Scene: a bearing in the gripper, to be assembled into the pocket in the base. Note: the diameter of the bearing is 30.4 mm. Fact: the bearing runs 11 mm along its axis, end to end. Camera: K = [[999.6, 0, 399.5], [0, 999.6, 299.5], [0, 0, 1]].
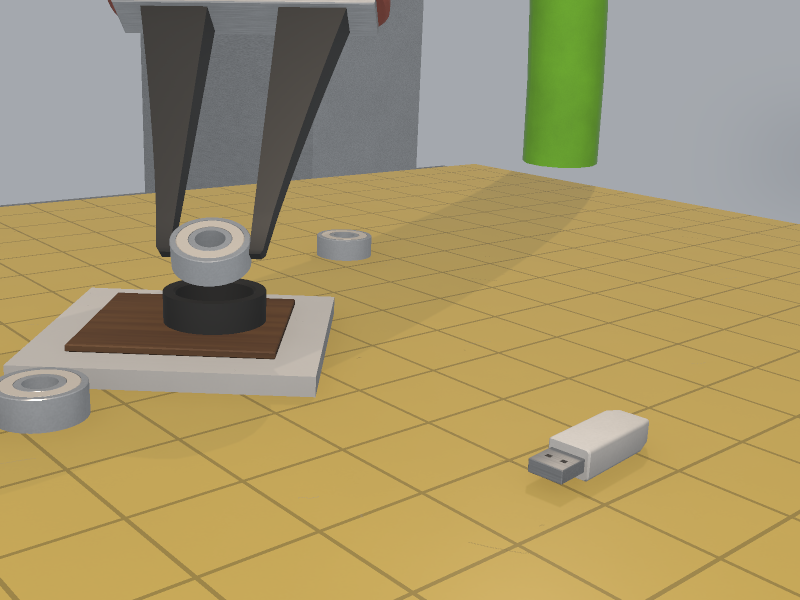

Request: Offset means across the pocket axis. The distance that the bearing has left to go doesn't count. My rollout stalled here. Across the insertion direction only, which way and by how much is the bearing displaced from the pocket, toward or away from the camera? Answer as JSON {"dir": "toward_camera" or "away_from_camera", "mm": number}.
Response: {"dir": "toward_camera", "mm": 7.6}
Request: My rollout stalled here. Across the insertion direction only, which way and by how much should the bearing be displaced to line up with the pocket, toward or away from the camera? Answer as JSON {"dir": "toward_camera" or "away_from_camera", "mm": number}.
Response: {"dir": "away_from_camera", "mm": 7.6}
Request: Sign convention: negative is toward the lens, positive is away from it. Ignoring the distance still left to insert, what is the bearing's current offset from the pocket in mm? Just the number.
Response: -7.6
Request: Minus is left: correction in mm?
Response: 1.1 mm
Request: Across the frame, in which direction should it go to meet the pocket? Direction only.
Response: right
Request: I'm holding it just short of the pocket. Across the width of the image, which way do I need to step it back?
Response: To the right.
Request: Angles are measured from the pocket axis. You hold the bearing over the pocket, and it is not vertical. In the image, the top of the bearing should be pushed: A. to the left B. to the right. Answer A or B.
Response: B
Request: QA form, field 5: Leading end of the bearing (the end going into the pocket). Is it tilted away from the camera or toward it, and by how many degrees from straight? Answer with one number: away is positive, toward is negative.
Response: 21°
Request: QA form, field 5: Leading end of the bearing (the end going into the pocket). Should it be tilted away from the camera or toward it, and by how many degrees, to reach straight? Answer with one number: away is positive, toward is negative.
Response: -21°
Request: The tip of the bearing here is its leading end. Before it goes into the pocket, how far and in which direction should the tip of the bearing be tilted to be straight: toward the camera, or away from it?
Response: 21° toward the camera
